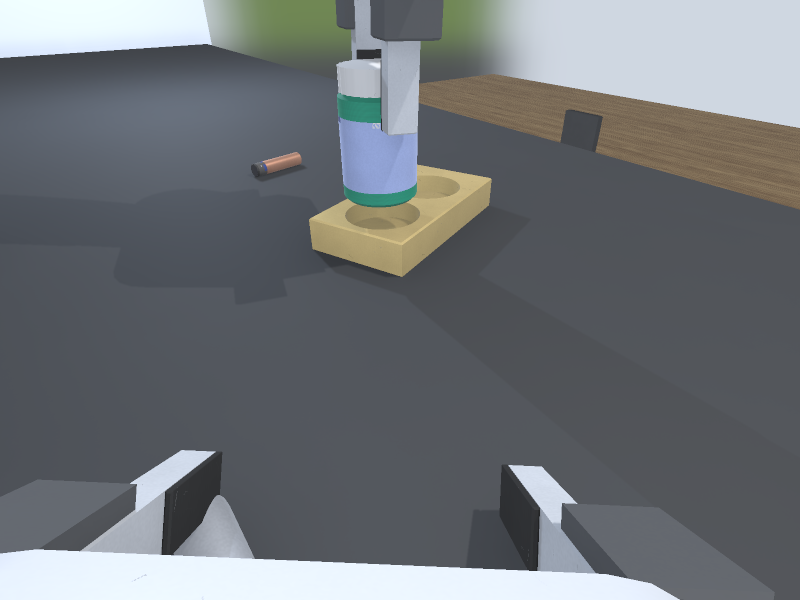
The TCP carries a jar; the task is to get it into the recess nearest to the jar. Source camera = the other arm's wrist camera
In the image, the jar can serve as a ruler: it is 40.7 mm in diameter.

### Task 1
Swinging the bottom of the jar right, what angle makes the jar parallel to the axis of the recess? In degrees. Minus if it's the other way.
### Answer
0.0
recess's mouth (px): [382, 213]
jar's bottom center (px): [380, 194]
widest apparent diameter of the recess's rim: 75 px
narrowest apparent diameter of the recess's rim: 30 px
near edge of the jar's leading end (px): [381, 207]
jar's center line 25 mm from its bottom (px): [379, 150]
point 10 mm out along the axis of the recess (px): [382, 197]
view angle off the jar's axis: 68.9°
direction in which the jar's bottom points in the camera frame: [0.01, 0.83, 0.55]
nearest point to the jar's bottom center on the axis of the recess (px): [382, 194]
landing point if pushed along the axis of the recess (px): [381, 213]
